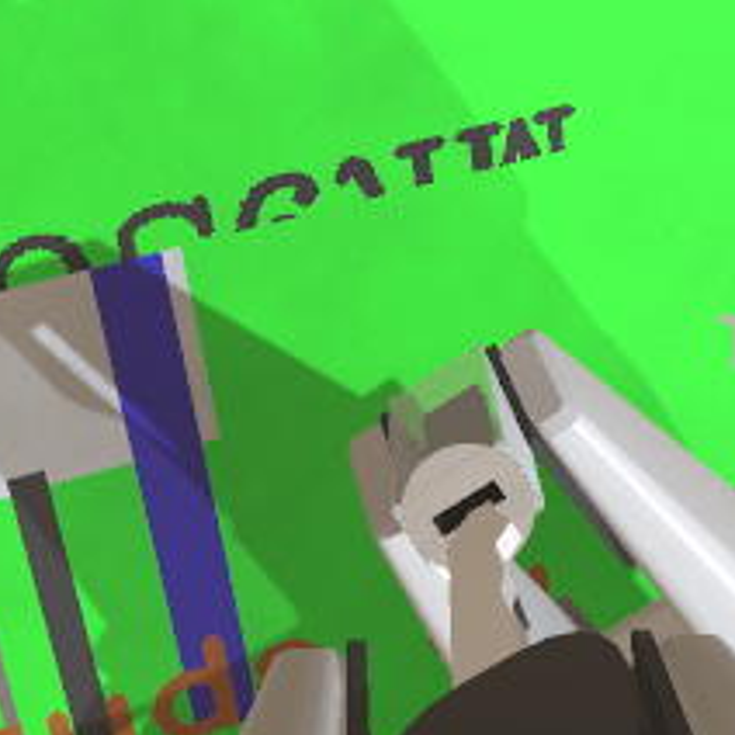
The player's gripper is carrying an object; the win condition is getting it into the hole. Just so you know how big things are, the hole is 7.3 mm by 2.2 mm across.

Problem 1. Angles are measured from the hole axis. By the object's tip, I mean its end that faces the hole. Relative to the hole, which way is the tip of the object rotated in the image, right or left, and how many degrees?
Right, 2 degrees
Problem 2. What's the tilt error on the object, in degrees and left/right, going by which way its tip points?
2° right
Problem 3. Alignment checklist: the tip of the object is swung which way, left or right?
right
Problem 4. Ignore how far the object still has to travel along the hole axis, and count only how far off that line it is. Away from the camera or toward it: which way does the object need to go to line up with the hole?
away
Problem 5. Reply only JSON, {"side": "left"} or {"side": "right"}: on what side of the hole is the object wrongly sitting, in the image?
{"side": "right"}
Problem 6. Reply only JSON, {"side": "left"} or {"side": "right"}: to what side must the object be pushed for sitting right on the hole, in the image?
{"side": "left"}
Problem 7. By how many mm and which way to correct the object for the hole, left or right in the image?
1.4 mm left
